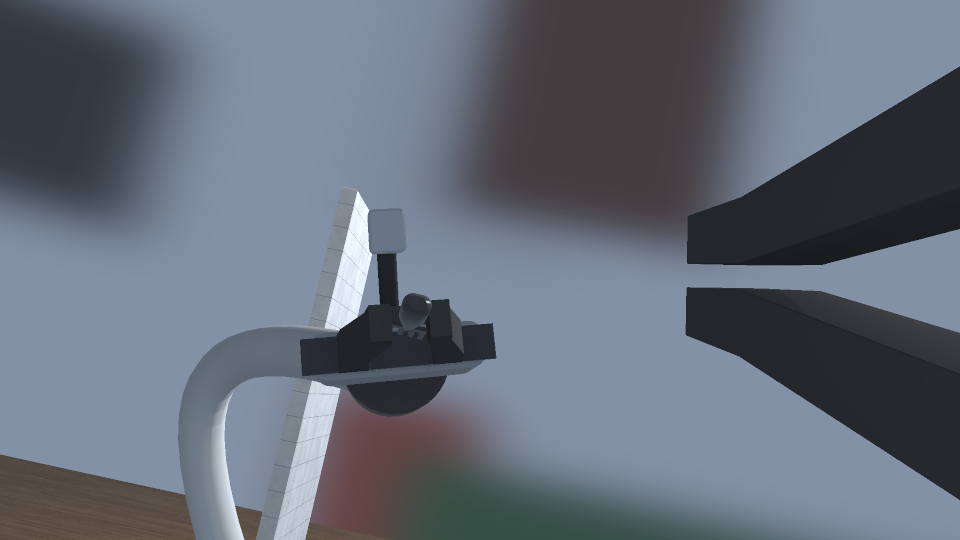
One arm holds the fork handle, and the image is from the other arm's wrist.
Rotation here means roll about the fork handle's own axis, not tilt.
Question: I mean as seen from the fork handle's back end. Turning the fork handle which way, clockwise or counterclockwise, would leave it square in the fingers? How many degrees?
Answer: Clockwise, 17°
